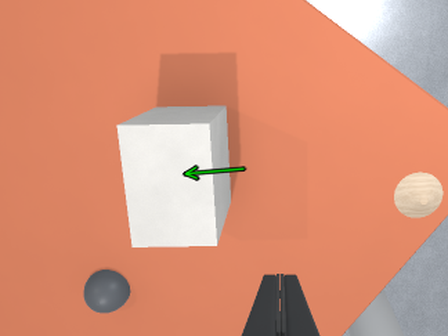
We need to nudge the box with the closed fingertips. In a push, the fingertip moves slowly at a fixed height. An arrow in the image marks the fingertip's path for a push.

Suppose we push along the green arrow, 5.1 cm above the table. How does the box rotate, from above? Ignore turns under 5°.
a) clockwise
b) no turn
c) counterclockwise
b
